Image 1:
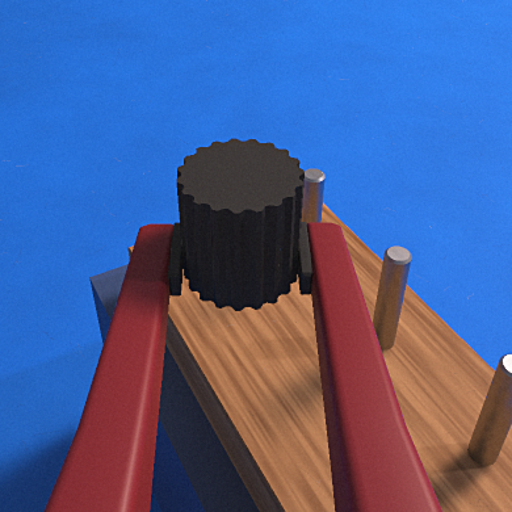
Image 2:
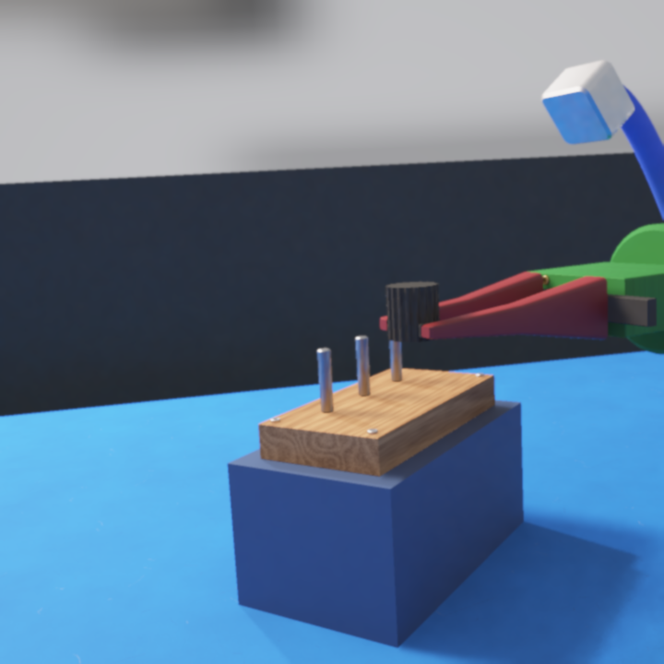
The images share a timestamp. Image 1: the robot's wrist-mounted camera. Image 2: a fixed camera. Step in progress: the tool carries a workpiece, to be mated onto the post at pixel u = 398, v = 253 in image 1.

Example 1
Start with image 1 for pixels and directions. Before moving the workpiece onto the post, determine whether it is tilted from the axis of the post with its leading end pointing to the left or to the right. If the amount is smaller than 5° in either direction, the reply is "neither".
neither

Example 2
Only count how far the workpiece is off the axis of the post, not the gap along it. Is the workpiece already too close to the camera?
Yes

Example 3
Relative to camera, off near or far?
Near
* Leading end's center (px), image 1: (241, 268)
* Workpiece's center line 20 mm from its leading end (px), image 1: (240, 189)
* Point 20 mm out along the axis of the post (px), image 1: (412, 177)
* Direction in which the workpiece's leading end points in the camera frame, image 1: [0.01, 0.79, 0.61]
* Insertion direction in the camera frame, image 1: [0.01, 0.79, 0.61]
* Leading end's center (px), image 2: (414, 337)
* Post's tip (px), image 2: (361, 336)
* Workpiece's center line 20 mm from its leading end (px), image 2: (412, 293)
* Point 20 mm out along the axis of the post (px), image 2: (359, 295)
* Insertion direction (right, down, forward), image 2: [0.06, 0.99, 0.16]
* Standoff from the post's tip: 2 mm
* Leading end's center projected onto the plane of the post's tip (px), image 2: (414, 343)
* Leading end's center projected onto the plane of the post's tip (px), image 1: (241, 277)
